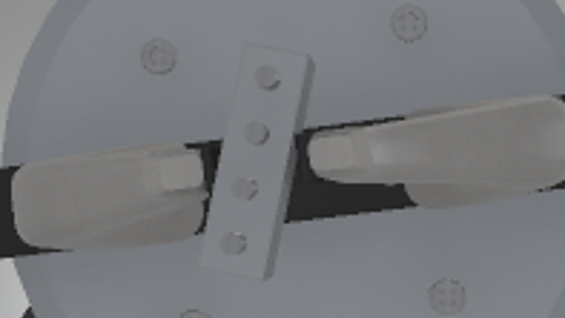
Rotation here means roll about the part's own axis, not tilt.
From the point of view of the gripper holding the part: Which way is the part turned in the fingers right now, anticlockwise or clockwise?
anticlockwise
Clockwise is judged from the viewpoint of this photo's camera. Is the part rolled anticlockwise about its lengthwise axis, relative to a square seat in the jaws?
no
